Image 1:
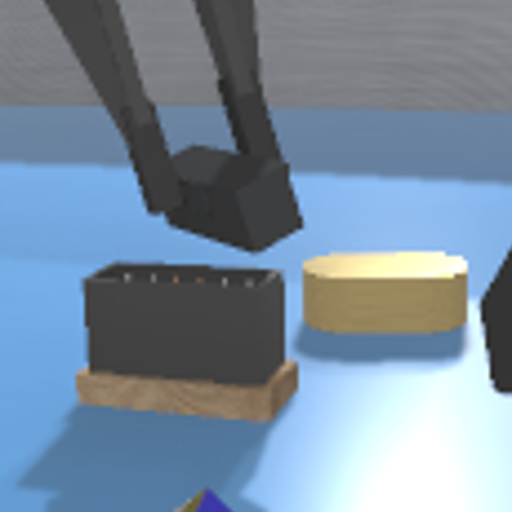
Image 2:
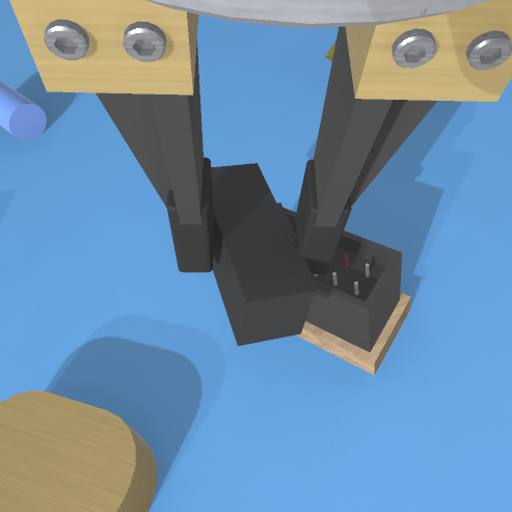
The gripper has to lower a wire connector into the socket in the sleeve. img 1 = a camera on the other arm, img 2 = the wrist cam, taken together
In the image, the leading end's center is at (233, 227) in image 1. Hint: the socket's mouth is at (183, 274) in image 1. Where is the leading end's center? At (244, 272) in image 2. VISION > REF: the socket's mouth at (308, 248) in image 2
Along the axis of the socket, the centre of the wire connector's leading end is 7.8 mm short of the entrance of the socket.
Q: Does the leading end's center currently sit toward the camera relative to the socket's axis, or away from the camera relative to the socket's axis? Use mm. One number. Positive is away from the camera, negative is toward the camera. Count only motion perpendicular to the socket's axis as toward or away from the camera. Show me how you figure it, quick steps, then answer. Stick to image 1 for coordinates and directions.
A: Image 1: leading end at (233, 227), socket at (183, 274)
Image 2: leading end at (244, 272), socket at (308, 248)
Let g be the gap along the axis, d the offset away from image 1's camera, and s the offset to the right in image 1
s ≈ 12.3 mm
In image 1 it looks 10.9 mm out along the axis: 0.97 g + 0.24 d - 0.01 s = 10.9
In image 2 it looks -3.1 mm out along the axis: 0.6 g - 0.76 d + 0.25 s = -3.1
Solving: g = 7.8 mm, d = 14.3 mm
Answer: 14.3

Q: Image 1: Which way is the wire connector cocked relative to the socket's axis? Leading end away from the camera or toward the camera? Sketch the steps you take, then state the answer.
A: If it were straight, the wire connector would be seen about 79° from end-on
It's seen about 68° from end-on
Its back end leans 79 - 68 = 11° toward the camera, so its leading end points away from the camera
Answer: Away

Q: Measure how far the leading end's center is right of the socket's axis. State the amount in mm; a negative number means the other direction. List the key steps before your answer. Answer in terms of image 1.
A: Leading end at (233, 227), socket at (183, 274)
Gap along the axis ≈ 7.8 mm
Pushed straight in, it lands at (234, 258)
Its miss has a component of 52.2 px right
Scale that way ≈ 4.24 px/mm
Offset = 52.2 / 4.24 = 12.3 mm
Answer: 12.3

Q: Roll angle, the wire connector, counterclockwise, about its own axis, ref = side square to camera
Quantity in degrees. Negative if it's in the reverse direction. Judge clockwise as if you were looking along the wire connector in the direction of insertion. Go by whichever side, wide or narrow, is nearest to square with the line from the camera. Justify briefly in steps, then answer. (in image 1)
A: Across its leading end, its midline runs from (210, 240) to (257, 213)
Square to the camera, that would run from (205, 236) to (262, 217)
So it's rolled about 28° counterclockwise
Answer: 28

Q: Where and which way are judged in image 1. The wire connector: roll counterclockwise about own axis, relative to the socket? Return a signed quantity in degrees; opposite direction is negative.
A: -39

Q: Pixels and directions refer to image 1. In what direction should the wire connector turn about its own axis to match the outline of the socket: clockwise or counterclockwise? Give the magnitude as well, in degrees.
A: Counterclockwise, 39°

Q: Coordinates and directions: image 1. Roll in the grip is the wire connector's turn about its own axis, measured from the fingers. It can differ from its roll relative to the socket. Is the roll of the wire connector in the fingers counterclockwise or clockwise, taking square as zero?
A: Counterclockwise

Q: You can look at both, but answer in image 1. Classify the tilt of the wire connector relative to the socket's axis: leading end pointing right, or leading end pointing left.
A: Right

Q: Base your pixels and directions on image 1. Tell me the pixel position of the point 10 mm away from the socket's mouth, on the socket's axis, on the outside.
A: (181, 231)

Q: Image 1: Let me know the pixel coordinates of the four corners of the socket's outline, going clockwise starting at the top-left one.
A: (91, 277), (118, 263), (275, 270), (255, 286)

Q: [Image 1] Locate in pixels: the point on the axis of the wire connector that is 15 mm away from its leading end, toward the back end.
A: (214, 171)

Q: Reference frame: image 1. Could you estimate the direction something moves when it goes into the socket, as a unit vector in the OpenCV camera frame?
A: [0.05, 0.96, 0.26]

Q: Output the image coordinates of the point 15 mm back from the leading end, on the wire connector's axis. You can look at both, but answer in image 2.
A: (251, 228)

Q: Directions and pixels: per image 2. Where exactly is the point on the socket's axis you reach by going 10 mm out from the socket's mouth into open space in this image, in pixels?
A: (304, 224)

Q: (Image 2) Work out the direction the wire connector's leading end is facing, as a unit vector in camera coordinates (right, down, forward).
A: [-0.12, 0.70, 0.70]

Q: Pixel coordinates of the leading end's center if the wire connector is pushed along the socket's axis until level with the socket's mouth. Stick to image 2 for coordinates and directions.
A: (250, 290)

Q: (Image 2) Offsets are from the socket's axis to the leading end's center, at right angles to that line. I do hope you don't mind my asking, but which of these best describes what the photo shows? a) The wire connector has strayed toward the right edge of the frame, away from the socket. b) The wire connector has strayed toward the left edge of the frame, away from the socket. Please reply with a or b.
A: b

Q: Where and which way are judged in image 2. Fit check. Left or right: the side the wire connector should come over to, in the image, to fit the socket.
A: Right
